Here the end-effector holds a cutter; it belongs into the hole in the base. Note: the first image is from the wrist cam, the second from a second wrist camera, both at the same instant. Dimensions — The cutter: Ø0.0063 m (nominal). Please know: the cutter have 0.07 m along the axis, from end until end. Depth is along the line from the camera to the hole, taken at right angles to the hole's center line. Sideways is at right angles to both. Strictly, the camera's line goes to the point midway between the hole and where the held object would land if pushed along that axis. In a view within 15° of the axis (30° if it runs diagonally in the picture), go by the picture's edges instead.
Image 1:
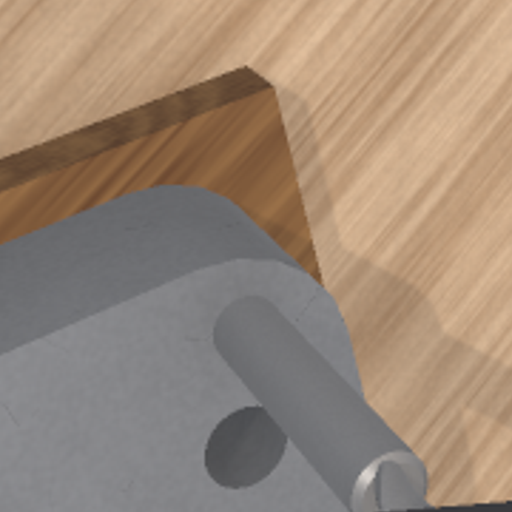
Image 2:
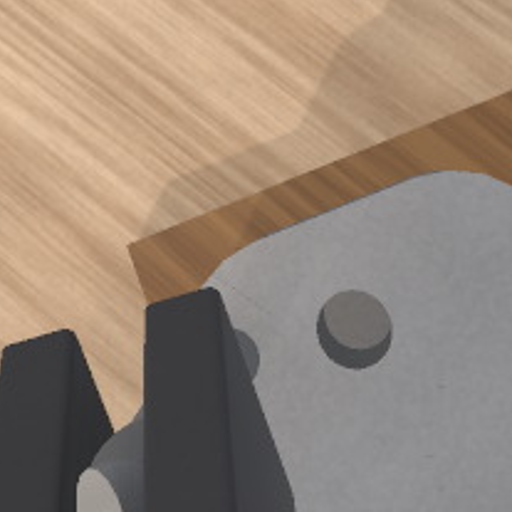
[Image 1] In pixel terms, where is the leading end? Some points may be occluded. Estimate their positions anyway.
(244, 326)
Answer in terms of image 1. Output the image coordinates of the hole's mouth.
(246, 447)
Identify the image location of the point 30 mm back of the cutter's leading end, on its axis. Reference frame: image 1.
(385, 486)
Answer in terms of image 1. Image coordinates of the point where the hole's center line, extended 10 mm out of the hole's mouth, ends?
(287, 500)
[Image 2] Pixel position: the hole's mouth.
(354, 329)
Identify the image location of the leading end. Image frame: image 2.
(231, 358)
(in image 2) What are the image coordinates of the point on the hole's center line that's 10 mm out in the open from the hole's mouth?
(351, 340)
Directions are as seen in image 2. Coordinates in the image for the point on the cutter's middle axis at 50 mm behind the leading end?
(155, 454)
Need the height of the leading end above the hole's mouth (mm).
2.5 mm
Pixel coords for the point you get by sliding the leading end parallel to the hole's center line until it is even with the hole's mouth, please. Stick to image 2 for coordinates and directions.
(233, 355)
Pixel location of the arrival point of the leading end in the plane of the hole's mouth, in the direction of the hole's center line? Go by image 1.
(234, 315)
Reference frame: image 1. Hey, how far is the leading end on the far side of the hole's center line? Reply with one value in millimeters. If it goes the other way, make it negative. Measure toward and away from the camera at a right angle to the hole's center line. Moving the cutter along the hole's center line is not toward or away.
-11.6
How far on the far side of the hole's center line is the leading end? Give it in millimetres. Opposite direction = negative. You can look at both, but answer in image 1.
-11.6
